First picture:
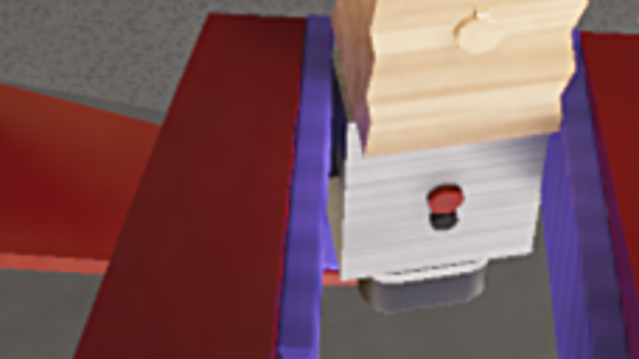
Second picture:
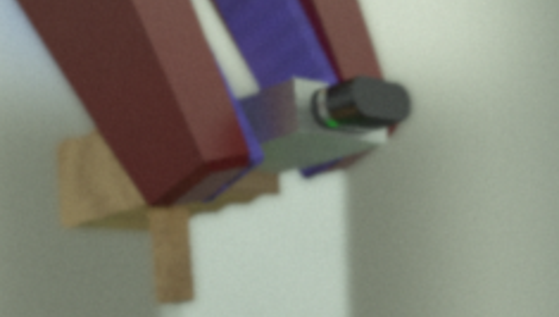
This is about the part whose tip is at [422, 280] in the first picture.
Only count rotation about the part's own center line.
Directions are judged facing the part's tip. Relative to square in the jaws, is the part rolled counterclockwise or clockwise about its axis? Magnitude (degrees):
clockwise, 13°

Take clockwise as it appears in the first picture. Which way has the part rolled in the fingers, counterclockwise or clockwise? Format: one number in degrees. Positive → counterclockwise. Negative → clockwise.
13

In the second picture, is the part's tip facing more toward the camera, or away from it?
toward

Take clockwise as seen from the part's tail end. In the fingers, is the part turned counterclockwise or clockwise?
counterclockwise
